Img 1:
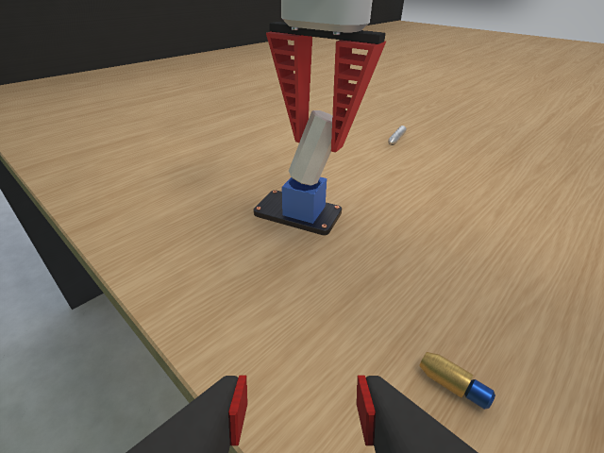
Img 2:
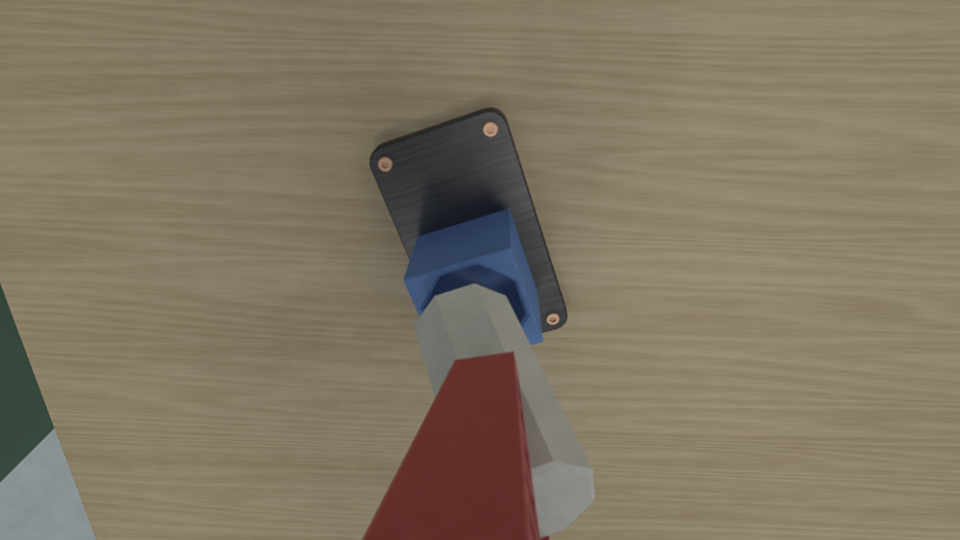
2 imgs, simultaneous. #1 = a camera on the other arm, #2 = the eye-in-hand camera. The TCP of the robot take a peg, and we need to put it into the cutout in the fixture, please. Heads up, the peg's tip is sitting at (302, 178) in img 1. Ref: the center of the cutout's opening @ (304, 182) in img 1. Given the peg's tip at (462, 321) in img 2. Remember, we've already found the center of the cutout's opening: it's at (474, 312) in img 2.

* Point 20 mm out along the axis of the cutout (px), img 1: (305, 163)
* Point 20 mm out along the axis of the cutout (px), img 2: (471, 349)
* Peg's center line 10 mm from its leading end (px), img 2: (471, 345)
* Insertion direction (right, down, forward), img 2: [0.03, -0.43, 0.90]
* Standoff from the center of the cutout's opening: 5.8 mm
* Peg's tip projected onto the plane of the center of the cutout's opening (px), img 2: (463, 311)
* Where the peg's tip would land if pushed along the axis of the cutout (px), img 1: (302, 183)

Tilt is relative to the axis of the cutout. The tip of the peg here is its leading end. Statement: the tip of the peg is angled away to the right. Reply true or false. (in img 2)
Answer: false

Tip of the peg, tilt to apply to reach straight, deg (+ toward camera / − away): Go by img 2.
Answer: -10°
